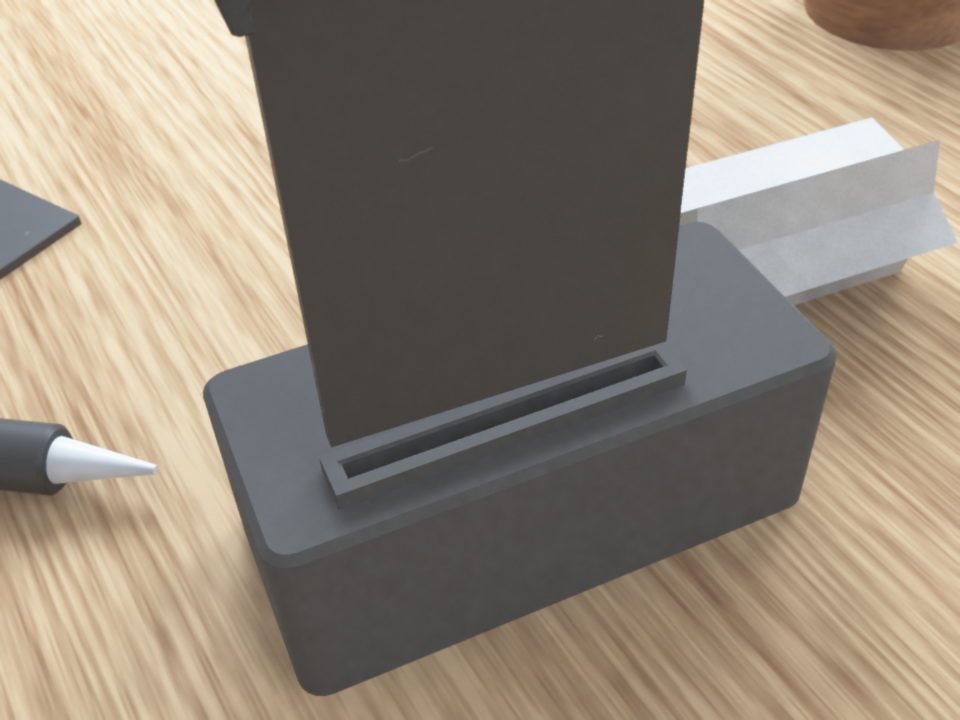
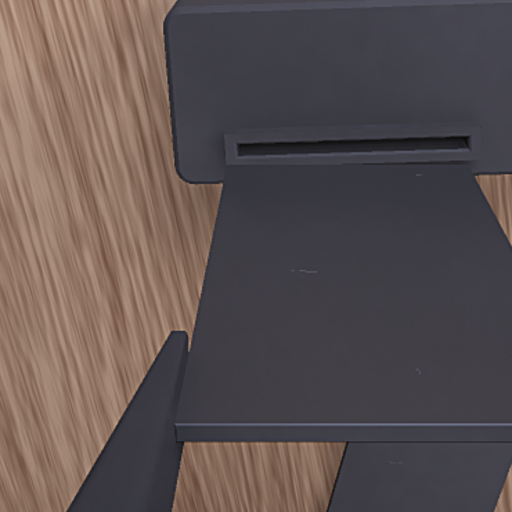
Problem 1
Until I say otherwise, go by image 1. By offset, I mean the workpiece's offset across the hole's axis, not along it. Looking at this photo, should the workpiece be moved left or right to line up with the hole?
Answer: It should be moved right.
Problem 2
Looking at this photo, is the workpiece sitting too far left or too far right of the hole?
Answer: It's sitting too far left.
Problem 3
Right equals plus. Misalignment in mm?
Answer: -1.0 mm
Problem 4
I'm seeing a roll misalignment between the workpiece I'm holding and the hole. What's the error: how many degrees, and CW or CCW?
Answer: 2° CW
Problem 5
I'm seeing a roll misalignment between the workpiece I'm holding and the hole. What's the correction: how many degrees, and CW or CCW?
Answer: 2° CCW
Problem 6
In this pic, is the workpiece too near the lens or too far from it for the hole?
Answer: Too near
